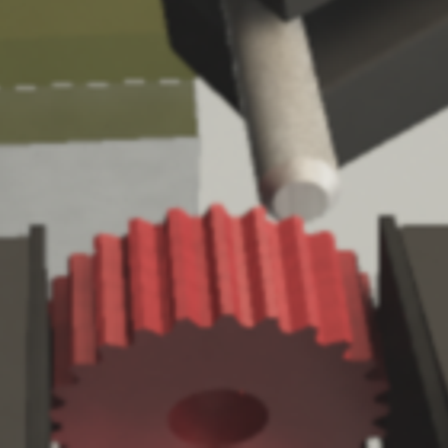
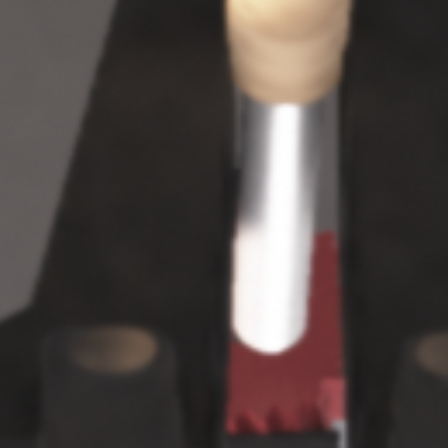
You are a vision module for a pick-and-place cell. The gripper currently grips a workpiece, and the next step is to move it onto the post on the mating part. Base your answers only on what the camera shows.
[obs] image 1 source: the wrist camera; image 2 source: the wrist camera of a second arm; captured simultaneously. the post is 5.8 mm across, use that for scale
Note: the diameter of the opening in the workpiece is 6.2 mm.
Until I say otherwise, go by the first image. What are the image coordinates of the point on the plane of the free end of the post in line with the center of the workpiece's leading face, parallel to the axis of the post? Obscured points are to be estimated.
(193, 201)
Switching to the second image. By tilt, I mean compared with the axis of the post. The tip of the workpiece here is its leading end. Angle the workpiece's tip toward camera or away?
away
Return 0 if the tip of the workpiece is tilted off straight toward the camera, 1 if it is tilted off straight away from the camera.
0
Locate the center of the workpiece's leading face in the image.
(249, 312)
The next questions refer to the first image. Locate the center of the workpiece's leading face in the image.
(207, 308)
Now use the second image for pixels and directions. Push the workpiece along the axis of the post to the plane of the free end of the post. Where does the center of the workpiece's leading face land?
(252, 250)
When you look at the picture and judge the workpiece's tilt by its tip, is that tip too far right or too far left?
The tip is too far left.
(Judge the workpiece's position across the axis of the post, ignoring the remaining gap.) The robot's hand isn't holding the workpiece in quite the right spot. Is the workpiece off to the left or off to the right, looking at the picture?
It's off to the left.
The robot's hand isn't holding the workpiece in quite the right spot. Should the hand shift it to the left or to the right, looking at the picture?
It should shift it to the right.
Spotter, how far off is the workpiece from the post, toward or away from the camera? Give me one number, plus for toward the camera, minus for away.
-7.3 mm
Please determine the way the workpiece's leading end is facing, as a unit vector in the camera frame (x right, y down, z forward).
[-0.20, -0.64, -0.74]
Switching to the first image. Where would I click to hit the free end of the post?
(301, 202)
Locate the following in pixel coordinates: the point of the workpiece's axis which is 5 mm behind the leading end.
(214, 382)
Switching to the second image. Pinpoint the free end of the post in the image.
(269, 326)
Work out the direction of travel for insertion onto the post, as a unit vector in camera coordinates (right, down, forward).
[-0.02, -0.68, -0.74]
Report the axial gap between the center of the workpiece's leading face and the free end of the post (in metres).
0.0094 m
